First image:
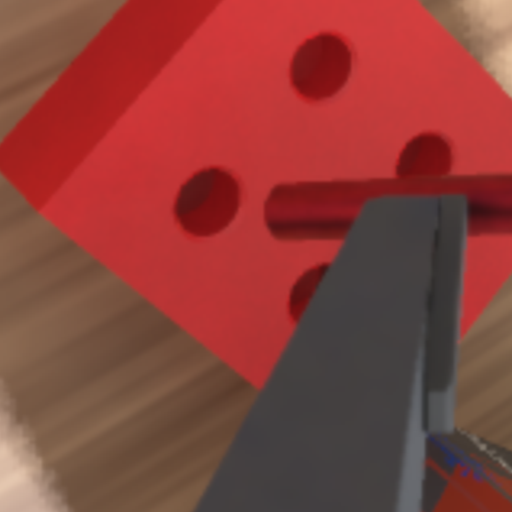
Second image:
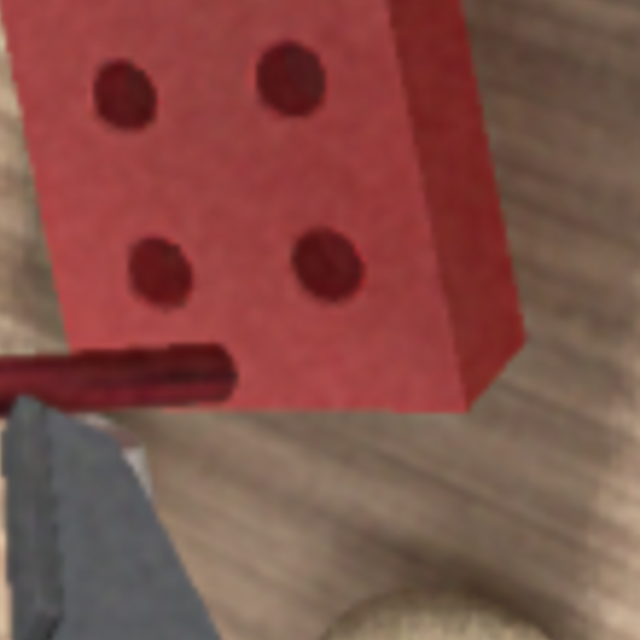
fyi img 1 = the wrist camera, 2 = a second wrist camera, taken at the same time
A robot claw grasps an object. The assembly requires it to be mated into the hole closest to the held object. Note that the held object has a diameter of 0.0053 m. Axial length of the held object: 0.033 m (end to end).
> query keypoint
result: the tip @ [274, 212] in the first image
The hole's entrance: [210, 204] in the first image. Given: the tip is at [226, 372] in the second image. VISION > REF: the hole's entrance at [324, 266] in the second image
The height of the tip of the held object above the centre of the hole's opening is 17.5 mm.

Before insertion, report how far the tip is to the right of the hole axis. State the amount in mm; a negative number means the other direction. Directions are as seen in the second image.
-2
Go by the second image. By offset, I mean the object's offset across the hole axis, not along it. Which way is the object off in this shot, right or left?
It's off to the left.
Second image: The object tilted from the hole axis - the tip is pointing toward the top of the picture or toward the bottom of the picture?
down
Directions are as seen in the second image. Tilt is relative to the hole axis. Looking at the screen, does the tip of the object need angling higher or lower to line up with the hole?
Higher
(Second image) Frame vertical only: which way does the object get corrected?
Toward the top
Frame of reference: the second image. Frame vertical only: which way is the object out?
Toward the bottom
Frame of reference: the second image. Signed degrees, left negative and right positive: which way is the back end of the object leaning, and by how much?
-34°
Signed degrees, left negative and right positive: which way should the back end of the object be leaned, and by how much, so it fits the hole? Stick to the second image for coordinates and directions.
+34°
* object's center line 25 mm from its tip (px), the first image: [511, 203]
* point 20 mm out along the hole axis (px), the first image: [291, 268]
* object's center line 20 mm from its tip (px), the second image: [19, 387]
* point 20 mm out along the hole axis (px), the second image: [235, 339]
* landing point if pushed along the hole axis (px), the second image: [304, 306]
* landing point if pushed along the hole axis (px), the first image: [204, 160]
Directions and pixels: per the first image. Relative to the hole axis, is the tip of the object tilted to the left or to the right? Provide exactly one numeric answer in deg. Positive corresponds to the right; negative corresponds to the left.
-33
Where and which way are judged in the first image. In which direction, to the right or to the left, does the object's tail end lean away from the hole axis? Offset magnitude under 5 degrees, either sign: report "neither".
right
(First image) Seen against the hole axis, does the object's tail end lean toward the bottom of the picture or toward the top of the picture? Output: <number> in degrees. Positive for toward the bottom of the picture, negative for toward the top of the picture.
-10
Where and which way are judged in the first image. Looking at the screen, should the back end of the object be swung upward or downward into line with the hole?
downward
